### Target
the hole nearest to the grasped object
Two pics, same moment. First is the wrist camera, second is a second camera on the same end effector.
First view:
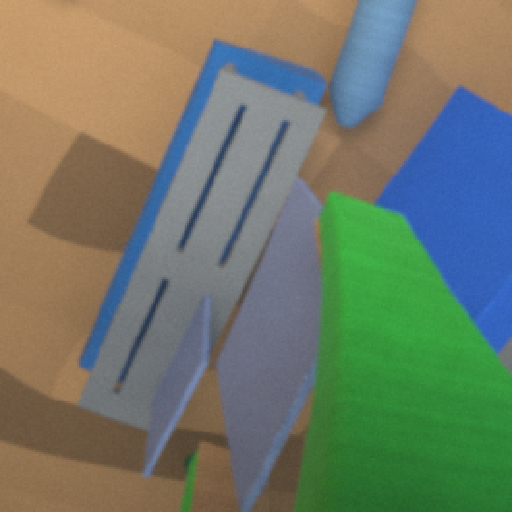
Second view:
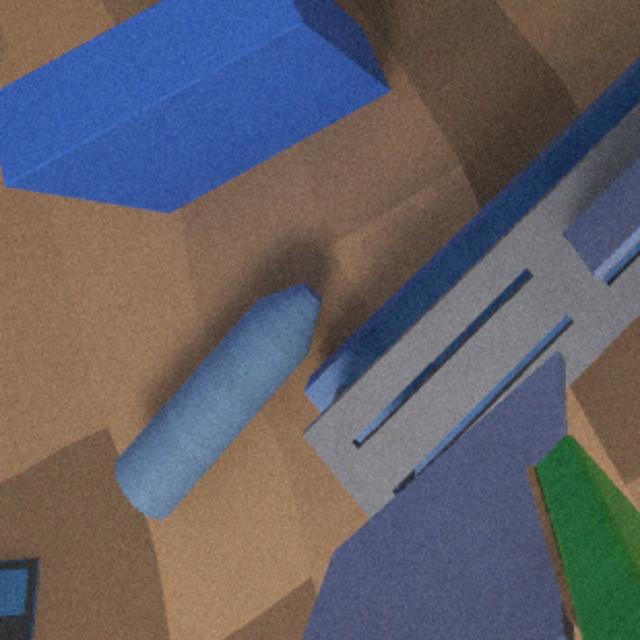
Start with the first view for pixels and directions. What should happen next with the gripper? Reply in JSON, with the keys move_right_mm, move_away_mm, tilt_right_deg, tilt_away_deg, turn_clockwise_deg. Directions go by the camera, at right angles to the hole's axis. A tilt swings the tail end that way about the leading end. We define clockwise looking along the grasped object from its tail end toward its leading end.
{"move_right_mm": 0.2, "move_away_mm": 0.1, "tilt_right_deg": -5, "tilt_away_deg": 9, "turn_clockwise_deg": 0}
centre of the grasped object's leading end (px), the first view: [258, 275]
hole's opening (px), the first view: [252, 197]
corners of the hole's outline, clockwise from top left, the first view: [283, 119], [290, 122], [224, 268], [217, 265]
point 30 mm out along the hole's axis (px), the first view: [255, 234]
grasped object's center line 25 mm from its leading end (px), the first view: [269, 307]
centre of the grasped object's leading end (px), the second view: [448, 455]
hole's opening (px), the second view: [444, 357]
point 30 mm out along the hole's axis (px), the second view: [445, 401]
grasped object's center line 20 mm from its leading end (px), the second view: [435, 518]
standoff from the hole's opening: 57.4 mm
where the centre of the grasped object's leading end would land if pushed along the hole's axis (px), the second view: [444, 357]
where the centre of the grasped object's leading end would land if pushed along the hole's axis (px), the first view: [252, 197]
